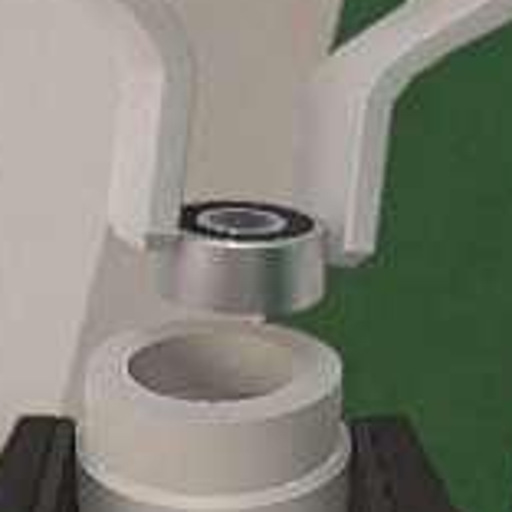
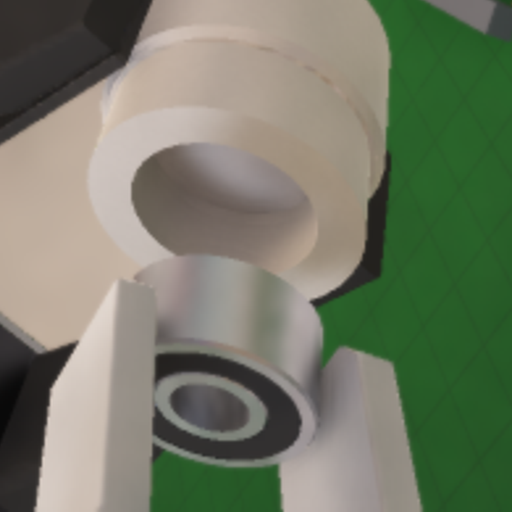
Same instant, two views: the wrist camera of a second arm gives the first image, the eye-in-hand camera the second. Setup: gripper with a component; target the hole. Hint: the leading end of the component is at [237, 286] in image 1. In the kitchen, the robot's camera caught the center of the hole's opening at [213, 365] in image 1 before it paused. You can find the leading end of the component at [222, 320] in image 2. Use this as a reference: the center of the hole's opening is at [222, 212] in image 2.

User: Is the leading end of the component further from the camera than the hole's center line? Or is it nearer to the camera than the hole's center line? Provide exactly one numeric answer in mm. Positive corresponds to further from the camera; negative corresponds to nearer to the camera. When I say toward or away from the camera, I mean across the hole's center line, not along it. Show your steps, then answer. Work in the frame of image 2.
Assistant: Image 2: leading end at [222, 320], hole at [222, 212]
Image 1: leading end at [237, 286], hole at [213, 365]
Let g be the gap along the axis, d the offset away from image 2's camera, and s the offset to the right in image 2
s ≈ 2.1 mm
In image 2 it looks 8.6 mm out along the axis: 0.81 g + 0.59 d - 0.01 s = 8.6
In image 1 it looks 8.6 mm out along the axis: 0.92 g - 0.33 d + 0.23 s = 8.6
Solving: g = 9.4 mm, d = 1.7 mm
=> 1.7

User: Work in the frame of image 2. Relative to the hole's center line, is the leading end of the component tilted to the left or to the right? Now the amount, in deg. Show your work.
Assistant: Leading end at [222, 320]
10 mm back along its center line: [204, 441]
If it were straight, that would be at [199, 438]
The difference has a component of 5.8 px to the right
At about 12.15 px/mm, that's 5.8 / 12.15 = 0.5 mm
Its tail end leans asin(0.5 / 10) = 3° that way, so its leading end points to the left
=> 3 degrees left

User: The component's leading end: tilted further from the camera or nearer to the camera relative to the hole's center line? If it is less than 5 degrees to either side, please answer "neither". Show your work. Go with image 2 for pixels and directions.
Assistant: If it were straight, the component would be seen about 59° from end-on
It's seen about 60° from end-on
Its tail end leans 60 - 59 = 1° further from the camera, so its leading end points nearer to the camera
=> neither

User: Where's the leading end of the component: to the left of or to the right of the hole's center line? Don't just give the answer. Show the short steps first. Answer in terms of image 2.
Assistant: Leading end at [222, 320], hole at [222, 212]
Gap along the axis ≈ 9.5 mm
Pushed straight in, it lands at [240, 228]
Its miss has a component of 20.6 px to the right
Scale that way ≈ 9.94 px/mm
Offset = 20.6 / 9.94 = 2.1 mm
=> right

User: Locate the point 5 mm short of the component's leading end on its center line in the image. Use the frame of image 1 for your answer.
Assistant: [240, 242]

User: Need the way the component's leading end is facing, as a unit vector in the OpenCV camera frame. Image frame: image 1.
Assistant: [-0.05, 0.98, 0.17]

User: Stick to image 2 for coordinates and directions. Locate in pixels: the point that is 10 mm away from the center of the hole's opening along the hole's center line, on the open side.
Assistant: [201, 308]

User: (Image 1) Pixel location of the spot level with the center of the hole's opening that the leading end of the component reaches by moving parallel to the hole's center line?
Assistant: [237, 365]

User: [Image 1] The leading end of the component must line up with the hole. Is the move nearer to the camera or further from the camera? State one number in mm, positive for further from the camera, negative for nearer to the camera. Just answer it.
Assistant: 0.1
